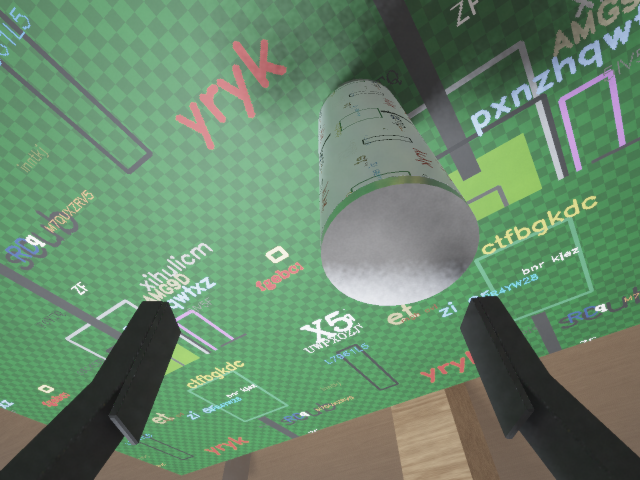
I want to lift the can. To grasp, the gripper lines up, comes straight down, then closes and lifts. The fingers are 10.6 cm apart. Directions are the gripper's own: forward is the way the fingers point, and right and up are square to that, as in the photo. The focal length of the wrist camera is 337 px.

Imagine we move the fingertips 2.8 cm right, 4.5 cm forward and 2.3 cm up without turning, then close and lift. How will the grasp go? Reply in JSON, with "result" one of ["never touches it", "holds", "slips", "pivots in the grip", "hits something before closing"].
{"result": "holds"}

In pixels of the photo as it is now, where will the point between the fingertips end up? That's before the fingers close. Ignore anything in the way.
(382, 197)

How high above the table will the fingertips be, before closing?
9.6 cm

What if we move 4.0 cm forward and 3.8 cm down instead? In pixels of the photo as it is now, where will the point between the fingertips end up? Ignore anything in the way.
(320, 302)

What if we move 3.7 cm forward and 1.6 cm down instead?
(319, 276)

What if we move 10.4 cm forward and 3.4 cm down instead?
(319, 226)

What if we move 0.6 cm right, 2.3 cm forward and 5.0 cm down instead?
(332, 343)

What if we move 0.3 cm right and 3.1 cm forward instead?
(325, 259)

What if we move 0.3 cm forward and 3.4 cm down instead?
(321, 360)

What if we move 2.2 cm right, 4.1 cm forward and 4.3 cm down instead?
(360, 307)
